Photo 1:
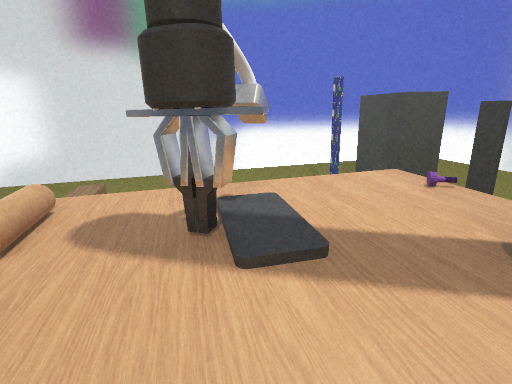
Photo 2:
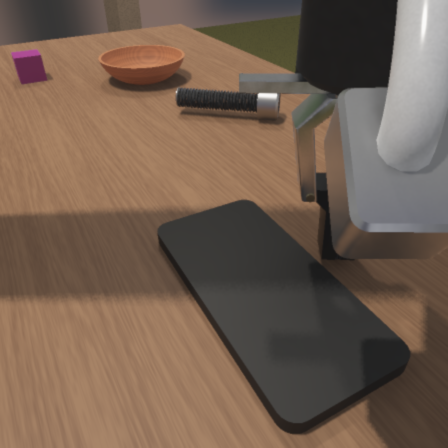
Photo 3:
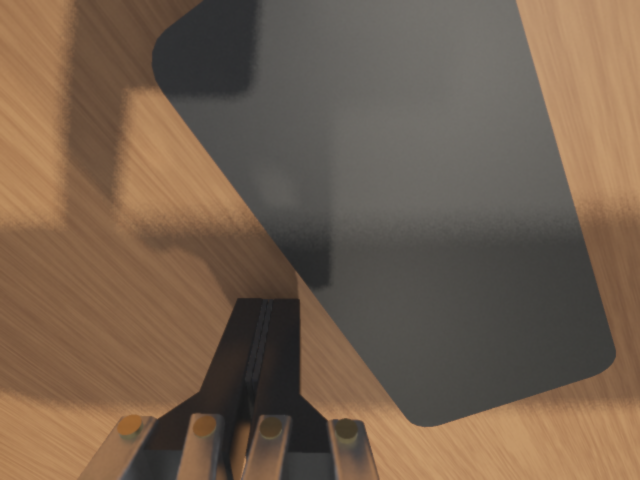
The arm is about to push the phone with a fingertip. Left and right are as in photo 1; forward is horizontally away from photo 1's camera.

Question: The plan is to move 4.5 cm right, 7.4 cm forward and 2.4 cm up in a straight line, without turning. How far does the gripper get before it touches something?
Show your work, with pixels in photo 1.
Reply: Path of the gripper's tip: [202, 228] to [254, 180]
Height above the table: 0.4 cm to 2.8 cm
After 1.0 cm, a finger hits the phone at [223, 217].
Answer: About 1.0 cm
